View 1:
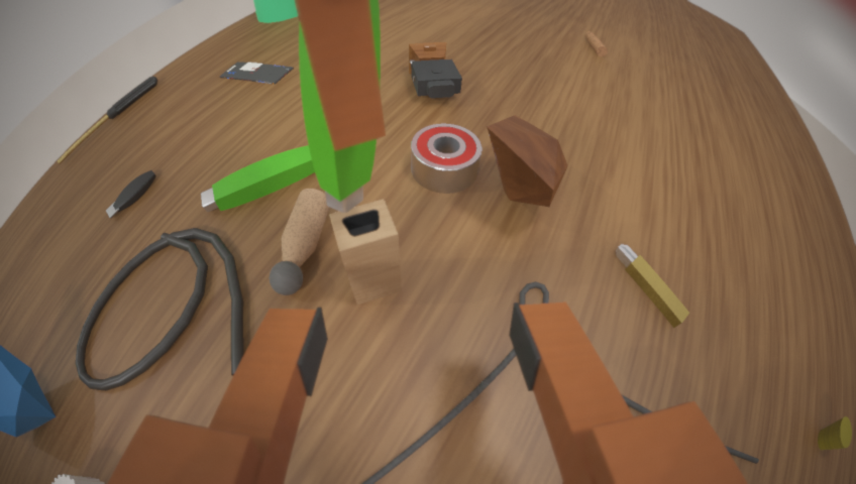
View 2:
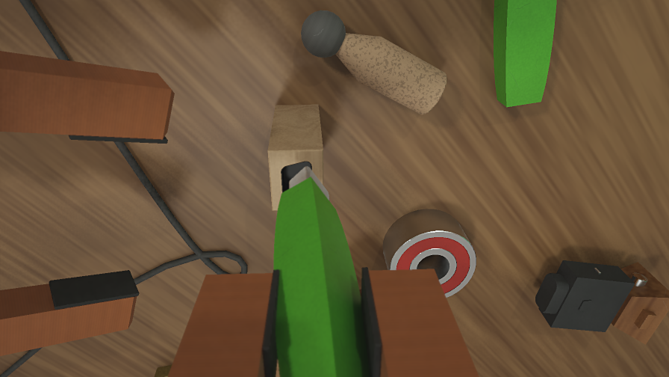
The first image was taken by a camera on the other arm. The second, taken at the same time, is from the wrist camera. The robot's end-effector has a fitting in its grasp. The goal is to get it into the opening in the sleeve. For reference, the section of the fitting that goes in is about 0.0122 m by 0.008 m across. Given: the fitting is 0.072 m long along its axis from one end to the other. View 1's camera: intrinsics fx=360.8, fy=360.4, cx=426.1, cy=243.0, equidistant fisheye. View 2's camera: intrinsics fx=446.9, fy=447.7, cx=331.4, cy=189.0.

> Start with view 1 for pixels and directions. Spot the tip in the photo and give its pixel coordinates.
x=346, y=201
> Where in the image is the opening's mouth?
x=362, y=223
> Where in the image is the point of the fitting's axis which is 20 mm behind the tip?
x=343, y=155
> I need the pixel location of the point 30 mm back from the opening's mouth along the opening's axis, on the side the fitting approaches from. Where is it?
x=351, y=162
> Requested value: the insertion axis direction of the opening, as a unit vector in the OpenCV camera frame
[-0.03, 0.55, 0.84]
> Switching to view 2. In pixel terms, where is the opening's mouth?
x=296, y=181
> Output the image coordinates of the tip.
x=307, y=185
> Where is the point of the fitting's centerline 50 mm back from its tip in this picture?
x=322, y=320
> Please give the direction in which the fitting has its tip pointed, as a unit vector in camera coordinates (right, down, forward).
[-0.10, -0.56, 0.82]
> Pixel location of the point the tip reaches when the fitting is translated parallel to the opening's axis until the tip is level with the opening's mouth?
x=307, y=171
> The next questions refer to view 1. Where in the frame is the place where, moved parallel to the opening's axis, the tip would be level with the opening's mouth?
x=350, y=218
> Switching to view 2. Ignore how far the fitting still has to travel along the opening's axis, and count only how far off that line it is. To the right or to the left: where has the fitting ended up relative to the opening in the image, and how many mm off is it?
To the right, 3 mm
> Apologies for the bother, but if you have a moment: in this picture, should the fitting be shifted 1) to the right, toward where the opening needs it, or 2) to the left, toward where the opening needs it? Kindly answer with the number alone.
2
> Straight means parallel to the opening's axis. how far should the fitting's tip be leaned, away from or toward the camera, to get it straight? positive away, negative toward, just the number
+6°
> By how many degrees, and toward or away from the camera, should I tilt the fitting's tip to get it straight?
6 degrees, away from the camera.
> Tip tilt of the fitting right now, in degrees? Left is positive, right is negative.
+3°
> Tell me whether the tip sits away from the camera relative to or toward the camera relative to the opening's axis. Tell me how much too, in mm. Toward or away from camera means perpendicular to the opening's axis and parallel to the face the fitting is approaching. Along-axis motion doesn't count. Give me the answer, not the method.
Toward, 4 mm
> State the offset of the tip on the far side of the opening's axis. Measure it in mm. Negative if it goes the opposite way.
-4
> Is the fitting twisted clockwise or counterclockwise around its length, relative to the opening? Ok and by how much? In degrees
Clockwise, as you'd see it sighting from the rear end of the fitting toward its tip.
Counterclockwise, 31°
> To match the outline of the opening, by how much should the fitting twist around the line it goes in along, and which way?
Clockwise, 31°.
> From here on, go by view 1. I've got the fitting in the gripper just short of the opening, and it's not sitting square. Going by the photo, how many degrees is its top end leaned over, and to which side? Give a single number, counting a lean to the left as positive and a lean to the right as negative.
-6°
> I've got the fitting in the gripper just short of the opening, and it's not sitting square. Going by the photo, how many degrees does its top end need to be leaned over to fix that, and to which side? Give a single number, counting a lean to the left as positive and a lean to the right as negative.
6°
